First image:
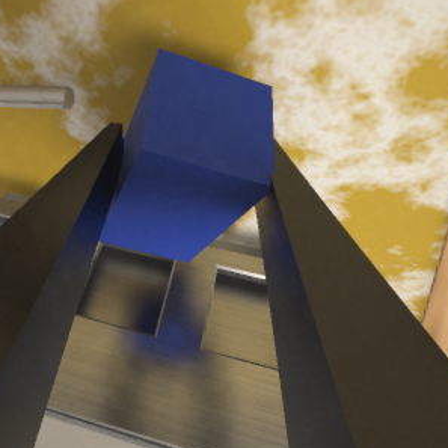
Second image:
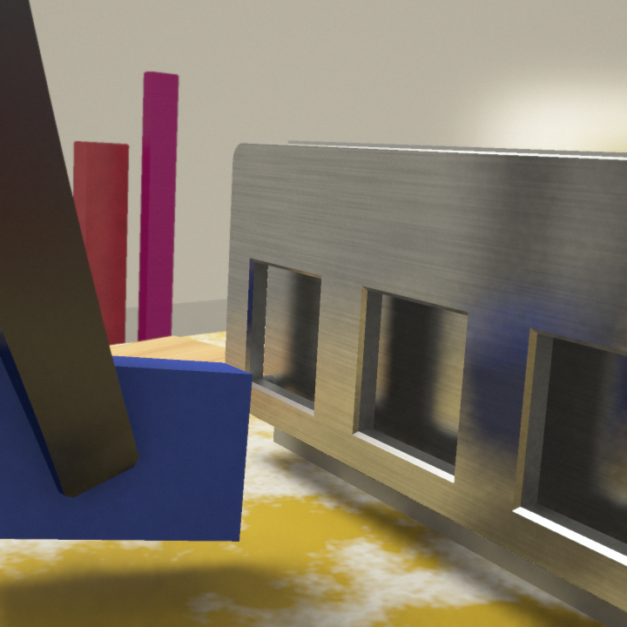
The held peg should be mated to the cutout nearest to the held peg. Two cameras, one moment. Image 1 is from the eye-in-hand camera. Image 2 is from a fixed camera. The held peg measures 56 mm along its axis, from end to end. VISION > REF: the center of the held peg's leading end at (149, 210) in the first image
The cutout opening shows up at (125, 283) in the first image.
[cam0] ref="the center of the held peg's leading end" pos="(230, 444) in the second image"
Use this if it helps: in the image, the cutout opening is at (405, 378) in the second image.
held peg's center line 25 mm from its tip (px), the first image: (172, 176)
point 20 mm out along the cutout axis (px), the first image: (122, 260)
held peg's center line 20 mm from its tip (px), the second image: (134, 441)
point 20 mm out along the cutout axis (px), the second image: (331, 387)
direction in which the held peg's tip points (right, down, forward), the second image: [0.96, 0.08, 0.27]
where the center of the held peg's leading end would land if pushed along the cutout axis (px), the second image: (380, 423)
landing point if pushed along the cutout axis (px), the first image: (151, 261)
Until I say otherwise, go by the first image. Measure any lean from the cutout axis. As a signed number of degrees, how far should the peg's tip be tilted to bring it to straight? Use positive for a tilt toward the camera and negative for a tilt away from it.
+11°
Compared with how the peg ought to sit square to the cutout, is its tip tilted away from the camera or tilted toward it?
Away from the camera
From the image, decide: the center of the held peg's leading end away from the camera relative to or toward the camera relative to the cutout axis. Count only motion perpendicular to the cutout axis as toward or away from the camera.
away
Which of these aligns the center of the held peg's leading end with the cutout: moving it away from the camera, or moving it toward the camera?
toward
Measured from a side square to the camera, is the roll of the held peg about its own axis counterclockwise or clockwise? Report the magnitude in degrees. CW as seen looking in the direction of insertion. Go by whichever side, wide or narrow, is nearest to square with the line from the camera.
counterclockwise, 22 degrees
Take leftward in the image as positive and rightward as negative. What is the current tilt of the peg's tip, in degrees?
16°
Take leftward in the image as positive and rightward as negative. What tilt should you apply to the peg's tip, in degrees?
-16°
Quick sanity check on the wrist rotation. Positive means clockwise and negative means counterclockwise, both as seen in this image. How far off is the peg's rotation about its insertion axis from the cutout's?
-9°
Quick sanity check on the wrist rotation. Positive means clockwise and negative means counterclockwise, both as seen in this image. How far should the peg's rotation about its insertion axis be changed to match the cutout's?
9°
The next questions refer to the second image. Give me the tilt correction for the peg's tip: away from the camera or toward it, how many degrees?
Away from the camera, 17°
